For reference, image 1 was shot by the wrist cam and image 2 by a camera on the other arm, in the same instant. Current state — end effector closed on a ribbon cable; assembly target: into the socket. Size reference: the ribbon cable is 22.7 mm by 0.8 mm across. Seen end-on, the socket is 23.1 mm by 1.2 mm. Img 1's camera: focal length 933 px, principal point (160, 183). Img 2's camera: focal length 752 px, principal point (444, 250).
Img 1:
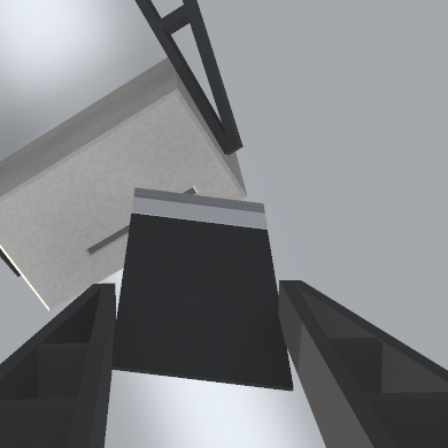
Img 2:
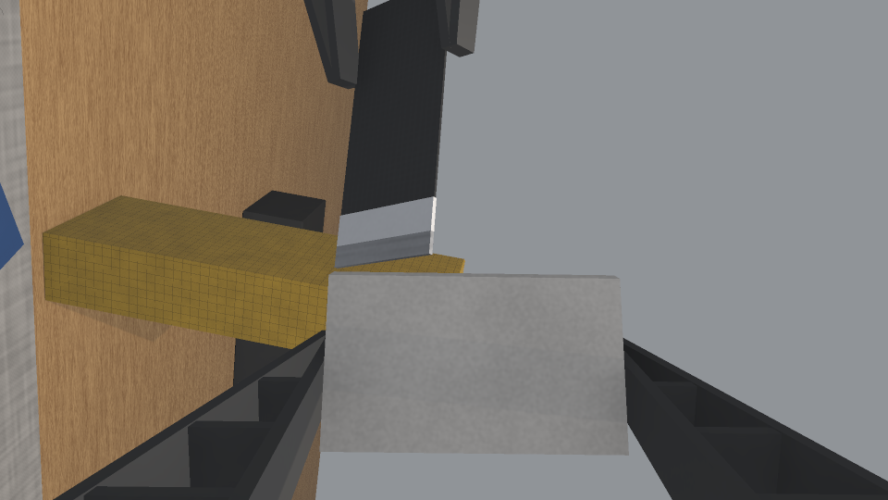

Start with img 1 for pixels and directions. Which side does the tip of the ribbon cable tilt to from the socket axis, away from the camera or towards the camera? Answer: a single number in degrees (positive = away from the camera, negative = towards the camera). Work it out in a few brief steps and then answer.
Tip at (198, 197)
50 mm back along its center line: (201, 361)
If it were straight, that would be at (219, 349)
The difference has a component of 11.5 px away from the camera
At about 6.86 px/mm, that's 11.5 / 6.86 = 1.7 mm
Its back end leans asin(1.7 / 50) = 2° that way, so its tip points towards the camera
So: -2
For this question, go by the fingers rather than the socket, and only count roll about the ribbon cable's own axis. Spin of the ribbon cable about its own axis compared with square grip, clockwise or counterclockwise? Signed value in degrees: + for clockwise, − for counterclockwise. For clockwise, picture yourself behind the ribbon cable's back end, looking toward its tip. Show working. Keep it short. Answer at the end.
Across its tip, its midline runs from (135, 189) to (262, 205)
Square in the fingers, that would run from (135, 197) to (263, 197)
So it's rolled about 8° clockwise
So: 8
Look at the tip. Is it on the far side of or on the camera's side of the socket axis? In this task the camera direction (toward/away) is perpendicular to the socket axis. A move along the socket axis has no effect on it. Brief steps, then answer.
Img 1: tip at (198, 197), socket at (141, 221)
Img 2: tip at (380, 261), socket at (451, 295)
Let g be the gap along the axis, d the offset away from img 1's camera, and s the offset to the right in img 1
s ≈ 10.6 mm
In img 1 it looks -4.4 mm out along the axis: 0.4 g + 0.91 d - 0.07 s = -4.4
In img 2 it looks 5.9 mm out along the axis: 0.98 g - 0.18 d - 0.09 s = 5.9
Solving: g = 5.8 mm, d = -6.6 mm
So: Camera's side
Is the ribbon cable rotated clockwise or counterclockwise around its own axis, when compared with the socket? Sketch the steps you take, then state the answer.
Across its tip, its midline runs from (135, 189) to (262, 205)
Matched to the socket, that would run from (145, 227) to (254, 166)
So it's rolled about 39° clockwise
So: Clockwise
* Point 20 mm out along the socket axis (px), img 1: (140, 271)
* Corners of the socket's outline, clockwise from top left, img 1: (87, 250), (192, 187), (196, 193), (90, 255)
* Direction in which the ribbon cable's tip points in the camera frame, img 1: [0.03, -0.40, 0.92]
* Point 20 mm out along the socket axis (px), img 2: (452, 187)
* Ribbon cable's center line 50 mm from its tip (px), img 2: (404, 10)
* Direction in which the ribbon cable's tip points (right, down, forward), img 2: [-0.07, 0.96, -0.27]
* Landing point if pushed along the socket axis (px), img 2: (379, 293)
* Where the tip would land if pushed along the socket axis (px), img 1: (197, 185)
